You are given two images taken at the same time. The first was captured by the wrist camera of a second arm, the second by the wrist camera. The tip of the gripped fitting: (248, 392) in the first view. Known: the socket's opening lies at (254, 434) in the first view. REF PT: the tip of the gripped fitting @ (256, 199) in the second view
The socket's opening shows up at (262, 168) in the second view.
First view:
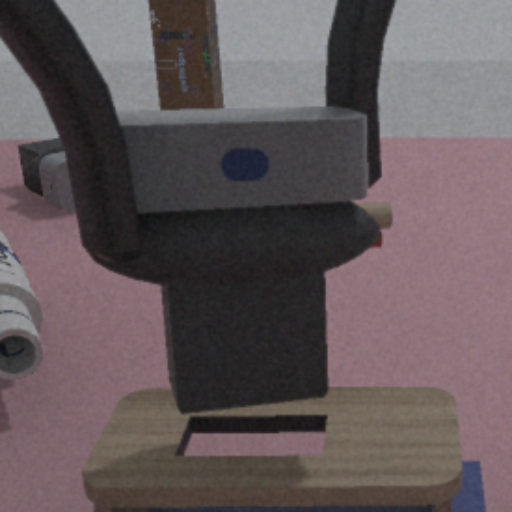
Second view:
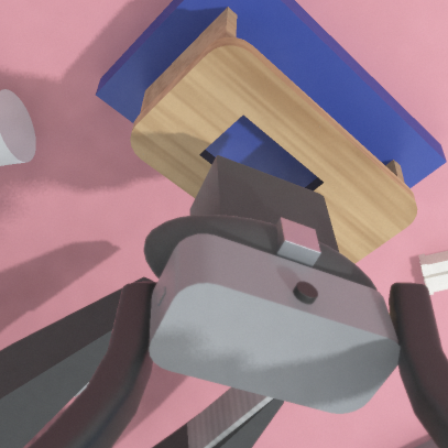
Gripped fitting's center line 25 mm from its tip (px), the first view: (240, 262)
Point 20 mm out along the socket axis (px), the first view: (246, 341)
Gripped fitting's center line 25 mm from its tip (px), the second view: (266, 265)
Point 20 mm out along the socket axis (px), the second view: (263, 220)
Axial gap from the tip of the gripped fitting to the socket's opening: 10 mm
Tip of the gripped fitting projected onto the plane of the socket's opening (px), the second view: (257, 173)
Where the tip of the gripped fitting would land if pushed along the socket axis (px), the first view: (252, 439)

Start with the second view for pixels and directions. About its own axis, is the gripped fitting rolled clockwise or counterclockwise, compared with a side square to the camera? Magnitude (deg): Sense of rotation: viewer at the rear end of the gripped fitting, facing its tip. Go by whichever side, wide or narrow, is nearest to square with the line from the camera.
32° clockwise

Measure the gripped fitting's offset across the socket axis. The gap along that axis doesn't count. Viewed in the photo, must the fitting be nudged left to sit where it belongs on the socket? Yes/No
No

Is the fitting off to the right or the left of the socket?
It's off to the left.

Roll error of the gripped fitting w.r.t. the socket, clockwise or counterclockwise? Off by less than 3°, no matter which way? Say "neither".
Counterclockwise

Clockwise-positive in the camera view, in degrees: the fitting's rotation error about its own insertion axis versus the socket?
-18°

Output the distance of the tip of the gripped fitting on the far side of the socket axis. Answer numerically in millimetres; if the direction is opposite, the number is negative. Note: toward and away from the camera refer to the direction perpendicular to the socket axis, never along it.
+1

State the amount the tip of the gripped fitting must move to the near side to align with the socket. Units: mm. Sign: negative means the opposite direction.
+1

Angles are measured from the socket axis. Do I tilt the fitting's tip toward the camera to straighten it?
Yes.

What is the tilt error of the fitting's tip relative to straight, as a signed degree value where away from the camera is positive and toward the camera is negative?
+4°

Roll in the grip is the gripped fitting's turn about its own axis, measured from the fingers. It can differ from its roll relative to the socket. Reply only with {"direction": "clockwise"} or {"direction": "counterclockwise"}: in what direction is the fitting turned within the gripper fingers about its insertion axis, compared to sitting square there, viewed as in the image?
{"direction": "clockwise"}

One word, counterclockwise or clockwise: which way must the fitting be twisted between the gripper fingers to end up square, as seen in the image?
counterclockwise

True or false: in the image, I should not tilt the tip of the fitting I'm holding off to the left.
True

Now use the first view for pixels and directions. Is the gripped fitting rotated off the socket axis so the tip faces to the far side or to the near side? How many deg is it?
6° to the near side
